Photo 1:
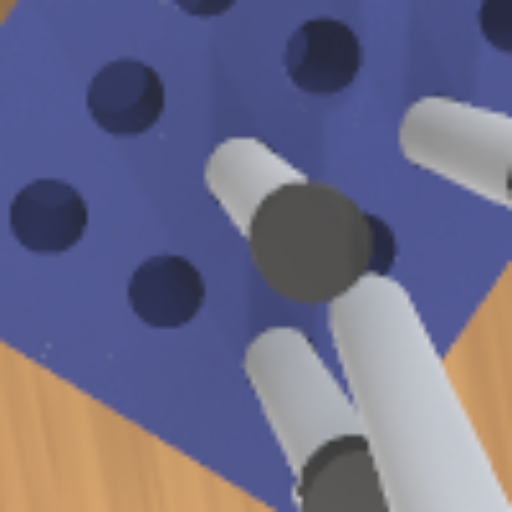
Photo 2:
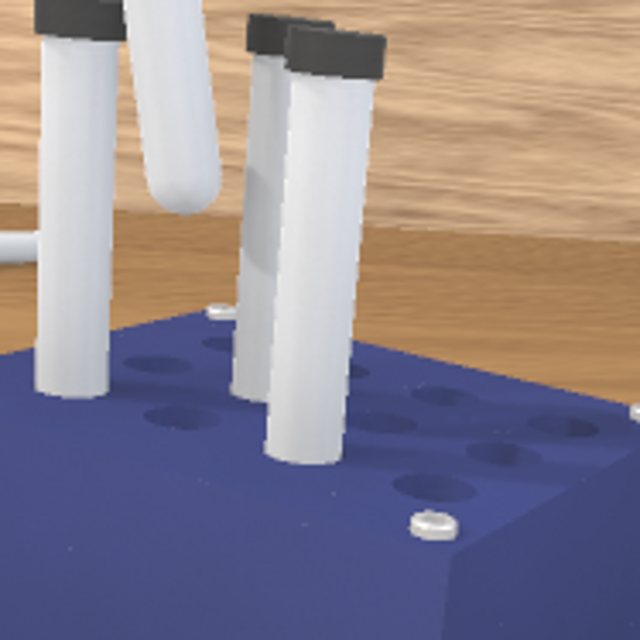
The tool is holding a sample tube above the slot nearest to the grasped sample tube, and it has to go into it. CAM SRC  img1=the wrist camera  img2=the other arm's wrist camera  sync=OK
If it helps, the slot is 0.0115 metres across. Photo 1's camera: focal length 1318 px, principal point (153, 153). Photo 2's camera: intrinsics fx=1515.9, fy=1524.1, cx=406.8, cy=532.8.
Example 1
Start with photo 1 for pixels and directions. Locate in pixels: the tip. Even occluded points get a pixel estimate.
(364, 300)
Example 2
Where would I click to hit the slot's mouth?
(358, 250)
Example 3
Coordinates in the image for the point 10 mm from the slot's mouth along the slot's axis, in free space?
(374, 263)
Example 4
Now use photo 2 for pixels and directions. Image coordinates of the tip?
(189, 213)
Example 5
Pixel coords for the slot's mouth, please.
(182, 417)
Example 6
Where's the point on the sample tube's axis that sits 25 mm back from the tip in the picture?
(165, 30)
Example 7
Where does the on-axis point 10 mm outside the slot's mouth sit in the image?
(186, 350)
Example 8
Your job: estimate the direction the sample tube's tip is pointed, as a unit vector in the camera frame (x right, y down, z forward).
[0.08, 0.95, 0.31]
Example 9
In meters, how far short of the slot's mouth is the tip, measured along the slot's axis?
0.0286 m
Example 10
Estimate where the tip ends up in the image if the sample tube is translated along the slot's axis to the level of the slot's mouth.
(179, 406)
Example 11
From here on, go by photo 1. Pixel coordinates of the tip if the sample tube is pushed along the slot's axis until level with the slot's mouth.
(322, 256)
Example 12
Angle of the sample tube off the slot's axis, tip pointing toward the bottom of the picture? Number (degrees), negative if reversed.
-10
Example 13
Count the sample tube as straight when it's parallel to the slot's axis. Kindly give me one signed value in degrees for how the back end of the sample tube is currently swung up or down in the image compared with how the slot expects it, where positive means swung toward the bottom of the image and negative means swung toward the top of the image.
+10°
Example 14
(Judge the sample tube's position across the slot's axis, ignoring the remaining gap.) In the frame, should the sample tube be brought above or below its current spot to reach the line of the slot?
Above
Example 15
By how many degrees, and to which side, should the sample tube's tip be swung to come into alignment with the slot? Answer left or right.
3 degrees, left
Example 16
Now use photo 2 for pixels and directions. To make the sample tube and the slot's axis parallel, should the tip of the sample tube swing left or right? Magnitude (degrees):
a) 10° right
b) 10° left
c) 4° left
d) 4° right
b
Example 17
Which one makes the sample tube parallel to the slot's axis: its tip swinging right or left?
left
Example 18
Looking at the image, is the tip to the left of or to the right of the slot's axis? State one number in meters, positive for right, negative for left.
-0.0006
